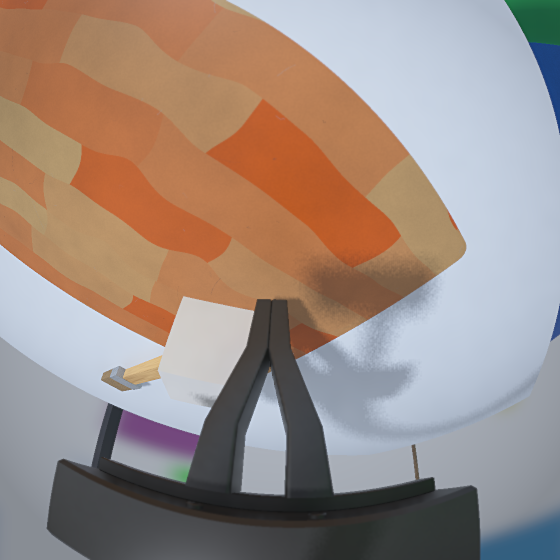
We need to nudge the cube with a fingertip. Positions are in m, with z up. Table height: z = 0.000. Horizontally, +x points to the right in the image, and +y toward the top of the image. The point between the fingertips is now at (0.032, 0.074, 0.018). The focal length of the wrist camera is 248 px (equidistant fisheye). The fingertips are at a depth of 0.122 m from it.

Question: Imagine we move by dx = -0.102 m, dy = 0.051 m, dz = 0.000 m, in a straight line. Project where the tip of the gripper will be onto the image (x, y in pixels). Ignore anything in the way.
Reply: (66, 233)

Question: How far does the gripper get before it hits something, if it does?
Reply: All the way

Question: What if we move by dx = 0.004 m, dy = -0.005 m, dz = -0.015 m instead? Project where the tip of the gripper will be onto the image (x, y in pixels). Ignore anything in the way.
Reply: (281, 297)

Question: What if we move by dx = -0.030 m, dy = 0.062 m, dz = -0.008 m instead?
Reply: (191, 188)

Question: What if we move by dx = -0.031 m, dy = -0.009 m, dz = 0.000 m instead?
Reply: (214, 320)
